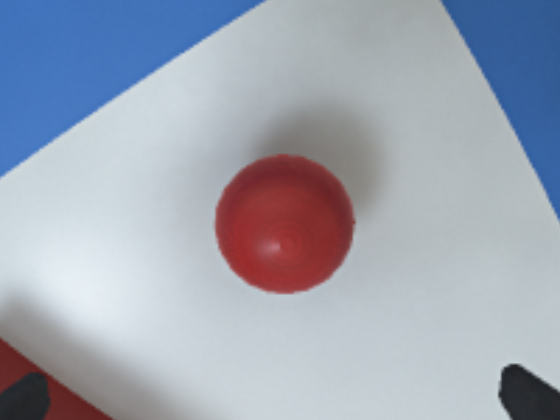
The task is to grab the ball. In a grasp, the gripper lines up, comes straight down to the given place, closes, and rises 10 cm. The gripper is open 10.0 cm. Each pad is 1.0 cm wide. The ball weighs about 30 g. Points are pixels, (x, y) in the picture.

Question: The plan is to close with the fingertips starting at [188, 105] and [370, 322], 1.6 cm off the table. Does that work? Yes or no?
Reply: Yes
